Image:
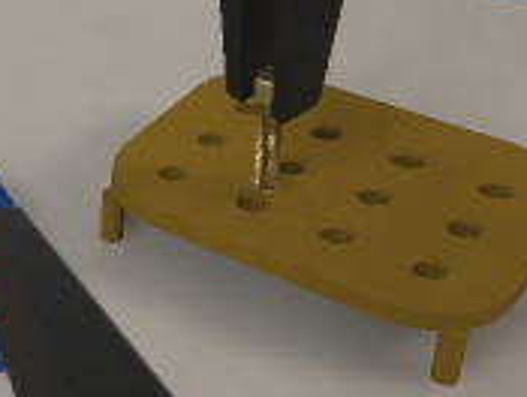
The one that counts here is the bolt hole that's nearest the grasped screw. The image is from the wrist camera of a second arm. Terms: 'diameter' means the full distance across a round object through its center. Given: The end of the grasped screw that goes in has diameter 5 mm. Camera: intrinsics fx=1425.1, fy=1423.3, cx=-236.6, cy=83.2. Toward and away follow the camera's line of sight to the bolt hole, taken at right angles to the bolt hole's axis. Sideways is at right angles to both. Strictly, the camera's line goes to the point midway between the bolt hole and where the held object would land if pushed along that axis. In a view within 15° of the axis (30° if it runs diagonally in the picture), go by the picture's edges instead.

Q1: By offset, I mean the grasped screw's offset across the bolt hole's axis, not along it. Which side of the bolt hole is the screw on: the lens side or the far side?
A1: the far side
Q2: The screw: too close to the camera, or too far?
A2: Too far
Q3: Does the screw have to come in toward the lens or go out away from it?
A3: in
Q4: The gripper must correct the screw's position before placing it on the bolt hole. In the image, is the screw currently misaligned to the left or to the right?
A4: To the right
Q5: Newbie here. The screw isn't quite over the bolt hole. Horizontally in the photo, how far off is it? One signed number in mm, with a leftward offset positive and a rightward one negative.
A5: -2 mm
